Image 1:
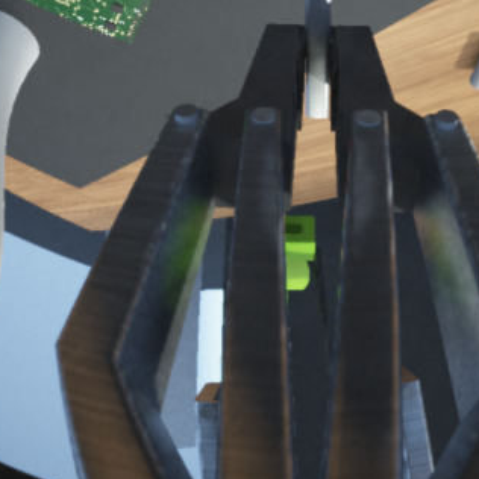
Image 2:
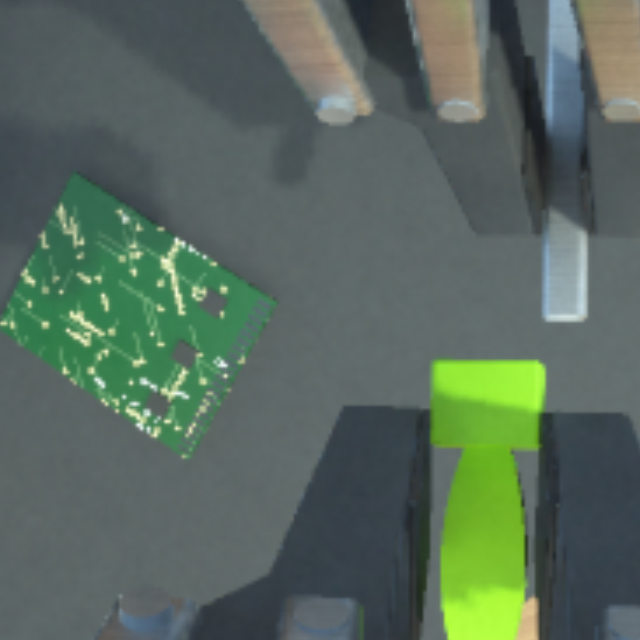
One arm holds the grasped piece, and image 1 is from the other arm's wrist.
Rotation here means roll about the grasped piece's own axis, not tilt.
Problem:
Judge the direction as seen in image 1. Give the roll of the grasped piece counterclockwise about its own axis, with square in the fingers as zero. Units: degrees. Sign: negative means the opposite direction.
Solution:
-7
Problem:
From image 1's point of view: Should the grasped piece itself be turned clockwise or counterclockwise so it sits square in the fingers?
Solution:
counterclockwise
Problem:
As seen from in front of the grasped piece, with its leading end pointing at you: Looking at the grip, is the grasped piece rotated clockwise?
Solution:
yes
